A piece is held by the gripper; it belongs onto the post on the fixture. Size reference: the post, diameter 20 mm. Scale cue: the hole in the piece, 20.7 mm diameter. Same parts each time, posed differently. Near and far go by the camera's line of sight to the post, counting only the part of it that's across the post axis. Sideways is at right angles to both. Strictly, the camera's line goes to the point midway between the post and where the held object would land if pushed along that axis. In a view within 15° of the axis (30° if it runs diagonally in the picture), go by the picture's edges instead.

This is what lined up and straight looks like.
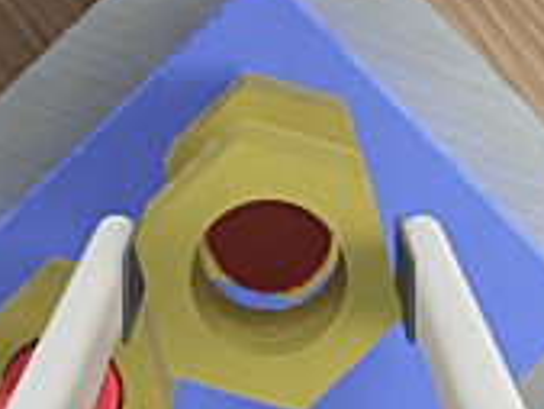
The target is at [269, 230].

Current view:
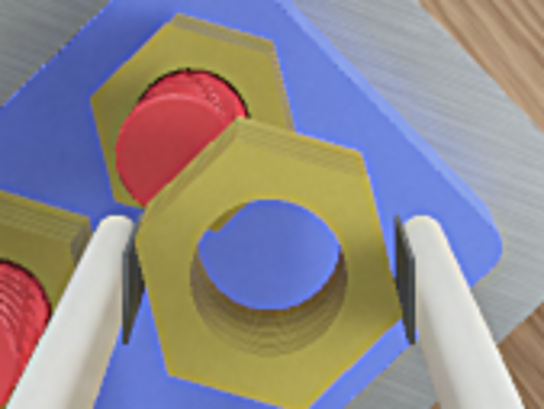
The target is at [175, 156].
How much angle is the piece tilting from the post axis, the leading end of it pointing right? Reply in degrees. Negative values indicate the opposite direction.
-3
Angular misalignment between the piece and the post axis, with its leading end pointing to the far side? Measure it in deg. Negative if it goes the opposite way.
+1
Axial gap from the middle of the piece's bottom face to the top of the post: 11.6 mm

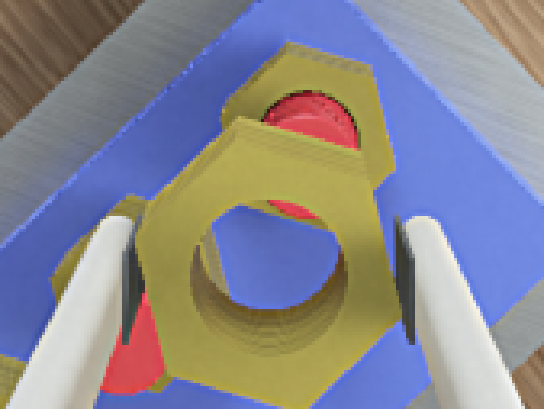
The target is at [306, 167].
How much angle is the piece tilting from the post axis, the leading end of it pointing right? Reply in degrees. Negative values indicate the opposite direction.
-2
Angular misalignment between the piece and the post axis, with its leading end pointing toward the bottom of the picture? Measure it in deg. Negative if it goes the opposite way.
0
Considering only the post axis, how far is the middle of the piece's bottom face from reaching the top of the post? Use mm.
Can't tell exactly when looking along the axis: about 32 to 56 mm. A look from the side would help.

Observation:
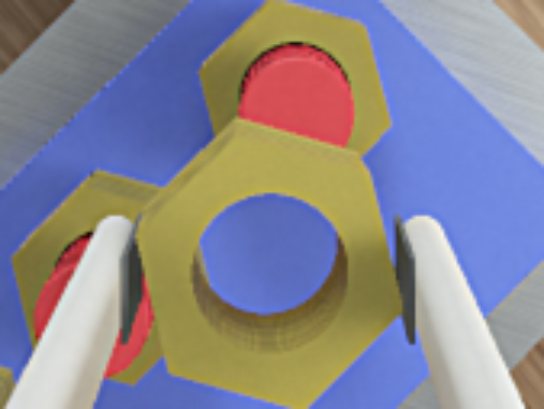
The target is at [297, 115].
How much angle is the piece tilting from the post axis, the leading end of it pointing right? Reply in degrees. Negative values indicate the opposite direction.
-2
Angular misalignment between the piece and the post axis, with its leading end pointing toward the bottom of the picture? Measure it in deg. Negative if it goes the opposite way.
0
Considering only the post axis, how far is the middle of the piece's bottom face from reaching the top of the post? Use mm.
Can't tell exactly when looking along the axis: about 12 to 33 mm. A look from the side would help.

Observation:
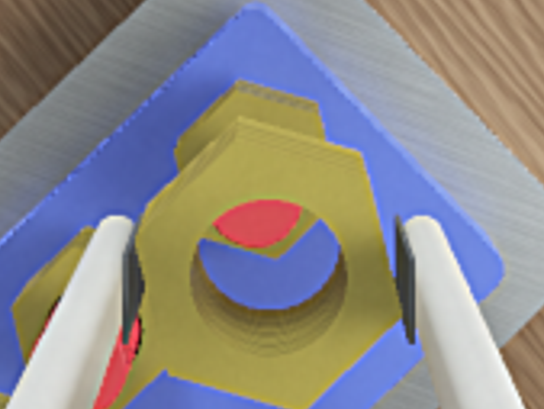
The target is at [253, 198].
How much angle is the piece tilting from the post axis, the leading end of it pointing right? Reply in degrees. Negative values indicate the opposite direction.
-1
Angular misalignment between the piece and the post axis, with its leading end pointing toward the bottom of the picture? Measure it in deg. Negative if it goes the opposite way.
-1
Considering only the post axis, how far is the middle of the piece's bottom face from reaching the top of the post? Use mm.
Can't tell exactly when looking along the axis: about 46 to 71 mm. A look from the side would help.

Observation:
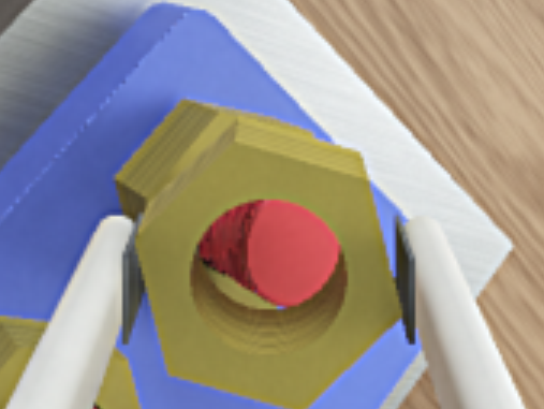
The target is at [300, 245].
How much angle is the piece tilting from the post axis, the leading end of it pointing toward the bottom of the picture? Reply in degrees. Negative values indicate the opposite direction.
-15
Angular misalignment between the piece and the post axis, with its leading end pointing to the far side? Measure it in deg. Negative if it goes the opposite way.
+22
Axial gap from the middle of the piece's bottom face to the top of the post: 8.1 mm

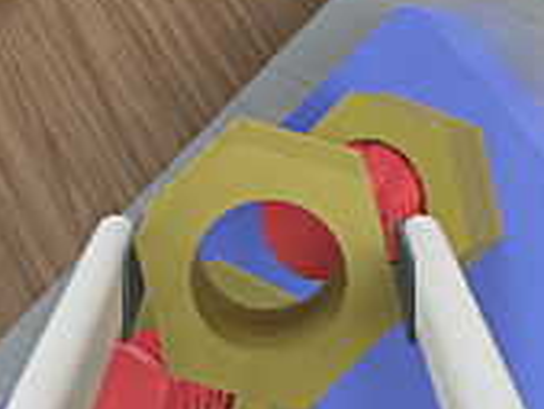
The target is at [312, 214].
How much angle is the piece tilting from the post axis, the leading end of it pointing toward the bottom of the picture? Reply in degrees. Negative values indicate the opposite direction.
-16
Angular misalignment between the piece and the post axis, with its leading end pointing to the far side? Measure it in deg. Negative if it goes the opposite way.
+27
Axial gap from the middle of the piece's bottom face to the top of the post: 9.4 mm

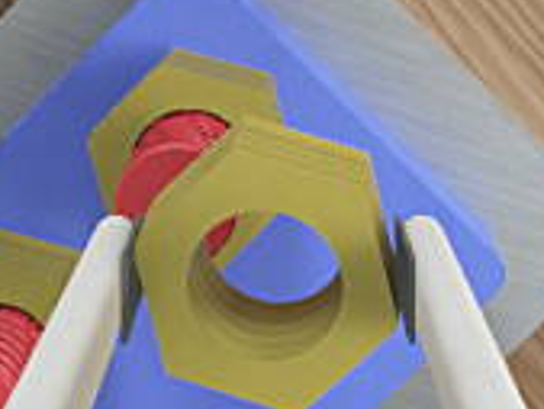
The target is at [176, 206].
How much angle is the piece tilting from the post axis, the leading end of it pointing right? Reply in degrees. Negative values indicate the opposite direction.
+2
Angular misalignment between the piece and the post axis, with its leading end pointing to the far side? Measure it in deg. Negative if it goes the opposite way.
-4
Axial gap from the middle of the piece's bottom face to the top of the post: 9.7 mm
